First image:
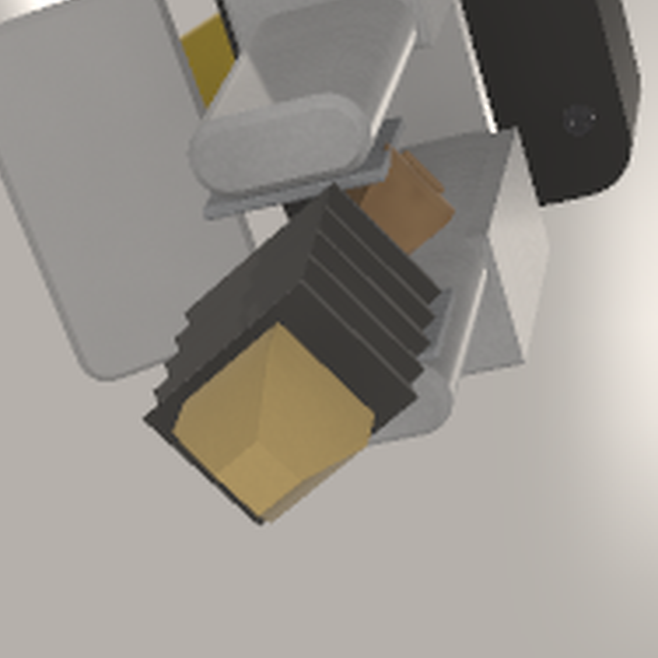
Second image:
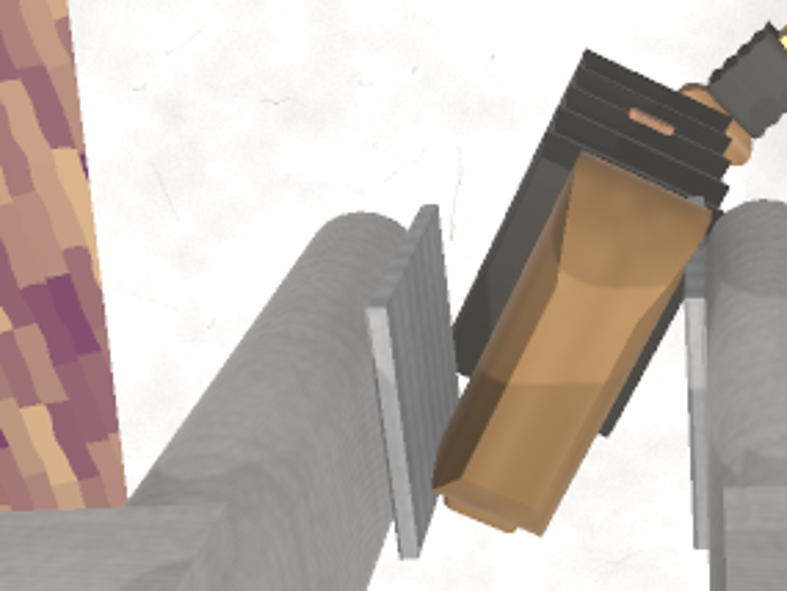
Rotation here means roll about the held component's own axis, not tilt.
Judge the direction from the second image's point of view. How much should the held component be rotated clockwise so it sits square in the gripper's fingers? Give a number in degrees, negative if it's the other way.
-28

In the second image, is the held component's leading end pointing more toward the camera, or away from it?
Away

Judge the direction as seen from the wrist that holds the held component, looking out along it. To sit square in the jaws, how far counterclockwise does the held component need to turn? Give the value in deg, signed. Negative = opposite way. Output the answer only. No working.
28
